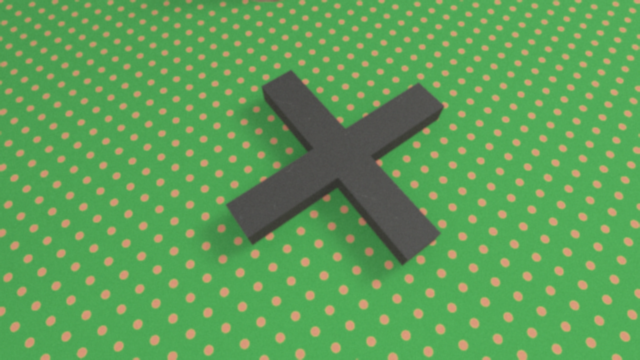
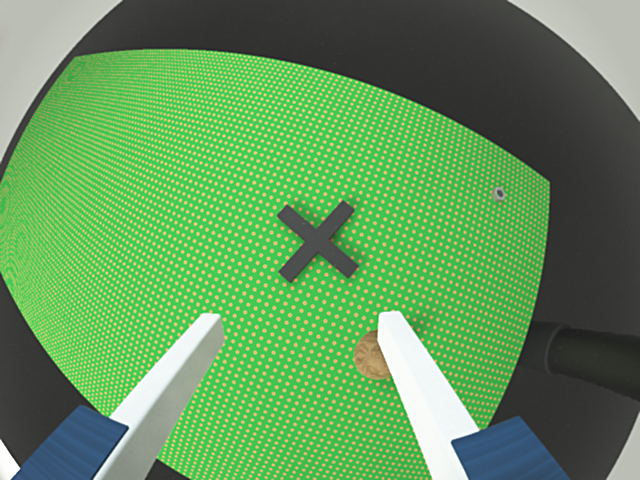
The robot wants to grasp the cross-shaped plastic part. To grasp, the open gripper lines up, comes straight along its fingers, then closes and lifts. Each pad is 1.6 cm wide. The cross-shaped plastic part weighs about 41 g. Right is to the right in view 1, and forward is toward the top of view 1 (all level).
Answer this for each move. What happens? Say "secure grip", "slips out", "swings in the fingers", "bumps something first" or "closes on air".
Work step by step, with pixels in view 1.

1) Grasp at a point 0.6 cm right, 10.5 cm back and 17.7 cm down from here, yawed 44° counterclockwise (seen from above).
Open fingertips: (340, 267) and (470, 181)
Their height above the table: 0.9 cm
Way in: clear.
The fingers overlap it by 0.6 cm from their tips.
Width at the pads: 1.9 cm
Once gripped, the pads press on it about 10° from head-on.
Weight: about 41 g
Center of mass: (341, 158)
The pads can hold that.
Answer: secure grip
